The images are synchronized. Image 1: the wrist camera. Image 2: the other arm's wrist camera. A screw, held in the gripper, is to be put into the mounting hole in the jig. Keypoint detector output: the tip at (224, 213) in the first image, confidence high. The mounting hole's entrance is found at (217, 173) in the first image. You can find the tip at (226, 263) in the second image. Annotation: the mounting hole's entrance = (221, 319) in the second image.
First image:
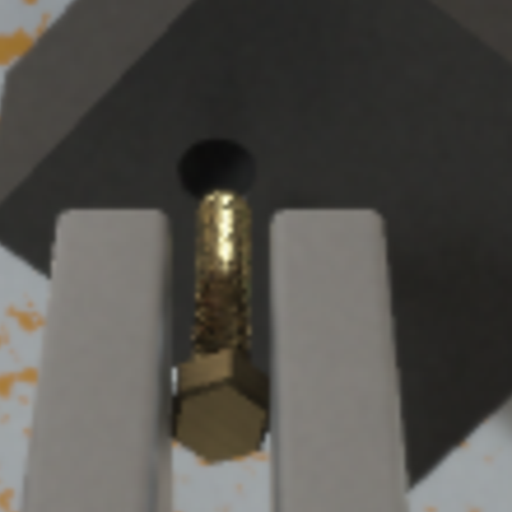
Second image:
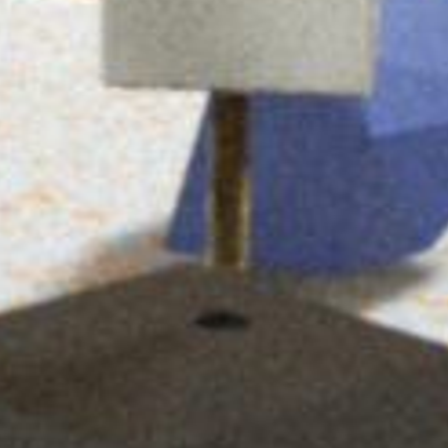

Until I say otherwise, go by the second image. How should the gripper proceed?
It's lined up and straight, so push it straight in.
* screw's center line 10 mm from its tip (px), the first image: (222, 321)
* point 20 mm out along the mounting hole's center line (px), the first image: (212, 395)
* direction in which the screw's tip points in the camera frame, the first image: [0.00, -0.34, 0.94]
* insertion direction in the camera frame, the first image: [0.00, -0.34, 0.94]
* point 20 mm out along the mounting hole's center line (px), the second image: (228, 49)
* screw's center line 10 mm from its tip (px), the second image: (230, 128)
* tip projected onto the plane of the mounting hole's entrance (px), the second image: (224, 321)
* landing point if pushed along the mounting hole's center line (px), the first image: (224, 169)
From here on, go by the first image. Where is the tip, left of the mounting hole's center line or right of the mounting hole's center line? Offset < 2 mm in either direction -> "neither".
neither
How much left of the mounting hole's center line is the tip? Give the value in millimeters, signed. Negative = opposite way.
-0.4
